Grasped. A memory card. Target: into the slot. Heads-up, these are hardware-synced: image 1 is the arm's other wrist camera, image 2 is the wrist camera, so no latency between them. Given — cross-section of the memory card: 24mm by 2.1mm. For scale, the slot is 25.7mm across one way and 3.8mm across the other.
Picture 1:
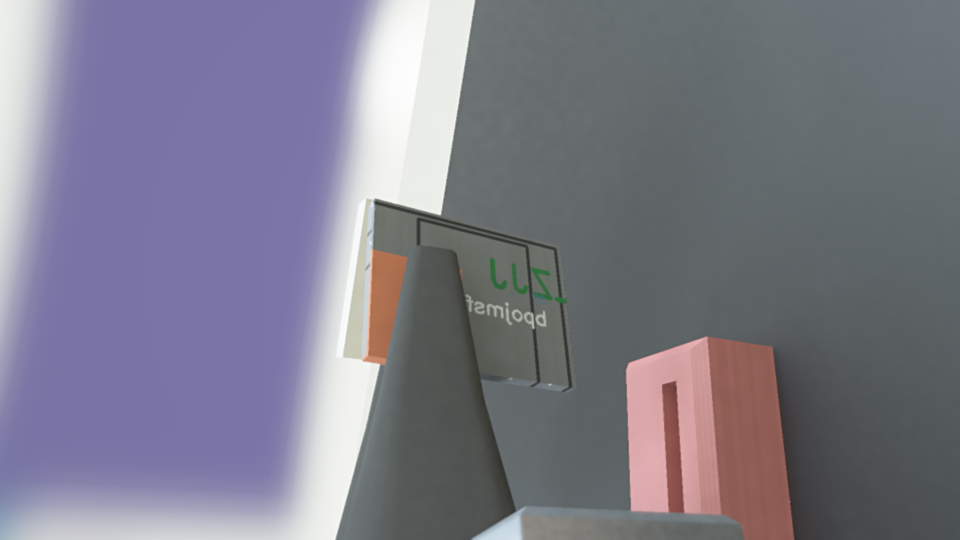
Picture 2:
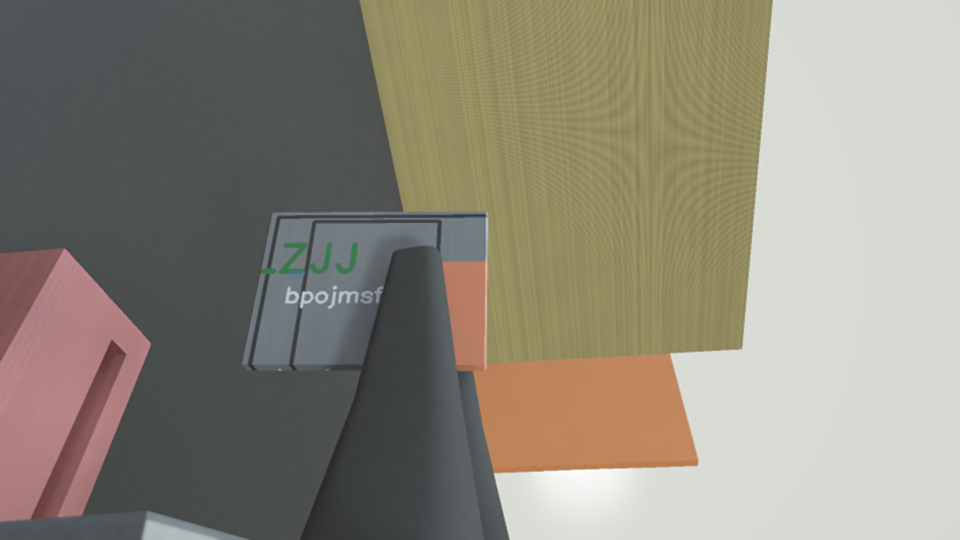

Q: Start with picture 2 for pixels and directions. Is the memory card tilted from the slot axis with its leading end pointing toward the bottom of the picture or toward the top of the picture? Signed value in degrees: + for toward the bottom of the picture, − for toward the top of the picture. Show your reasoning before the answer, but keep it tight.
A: Leading end at (259, 287)
30 mm back along its center line: (472, 286)
If it were straight, that would be at (470, 271)
The difference has a component of 13.3 px toward the bottom of the picture
At about 7.28 px/mm, that's 13.3 / 7.28 = 1.8 mm
Its tail end leans asin(1.8 / 30) = 3° that way, so its leading end points toward the top of the picture
Answer: -3
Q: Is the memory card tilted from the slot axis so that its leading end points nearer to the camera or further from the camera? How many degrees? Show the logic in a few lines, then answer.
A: If it were straight, the memory card would be seen about 65° from end-on
It's seen about 70° from end-on
Its tail end leans 70 - 65 = 5° further from the camera, so its leading end points nearer to the camera
Answer: Nearer, 5°
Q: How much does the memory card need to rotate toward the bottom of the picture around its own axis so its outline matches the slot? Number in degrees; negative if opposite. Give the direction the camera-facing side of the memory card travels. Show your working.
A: Across its leading end, its midline runs from (243, 367) to (273, 216)
Matched to the slot, that would run from (238, 359) to (277, 225)
So it's rolled about 10° toward the bottom of the picture
Answer: -10
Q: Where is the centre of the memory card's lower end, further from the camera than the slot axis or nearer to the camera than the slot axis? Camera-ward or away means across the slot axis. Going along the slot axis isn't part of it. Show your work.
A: Picture 2: leading end at (259, 287), slot at (81, 433)
Picture 1: leading end at (565, 316), slot at (673, 466)
Let g be the gap along the axis, d the offset away from picture 2's camera, and s the offset downward in picture 2
s ≈ -17.7 mm
In picture 2 it looks 20.4 mm out along the axis: 0.79 g + 0.61 d + 0.07 s = 20.4
In picture 1 it looks 16.2 mm out along the axis: 0.8 g - 0.45 d - 0.39 s = 16.2
Solving: g = 18.3 mm, d = 11.8 mm
Answer: Further
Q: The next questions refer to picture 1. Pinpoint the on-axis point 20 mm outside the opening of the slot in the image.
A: (556, 457)
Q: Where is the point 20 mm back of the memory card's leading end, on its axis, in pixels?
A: (448, 291)
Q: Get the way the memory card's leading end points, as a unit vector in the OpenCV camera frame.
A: [0.88, 0.20, 0.43]
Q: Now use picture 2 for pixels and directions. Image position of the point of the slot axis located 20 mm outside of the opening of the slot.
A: (233, 426)
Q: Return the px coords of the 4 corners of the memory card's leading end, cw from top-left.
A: (271, 212), (275, 220), (245, 370), (240, 364)
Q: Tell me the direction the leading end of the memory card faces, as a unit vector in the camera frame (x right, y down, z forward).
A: [-1.00, 0.00, 0.04]
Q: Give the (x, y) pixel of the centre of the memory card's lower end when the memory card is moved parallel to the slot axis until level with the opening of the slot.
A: (139, 296)
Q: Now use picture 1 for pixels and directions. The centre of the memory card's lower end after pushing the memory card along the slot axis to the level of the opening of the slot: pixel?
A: (664, 331)
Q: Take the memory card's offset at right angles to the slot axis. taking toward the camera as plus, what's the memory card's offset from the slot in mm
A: -5.0 mm
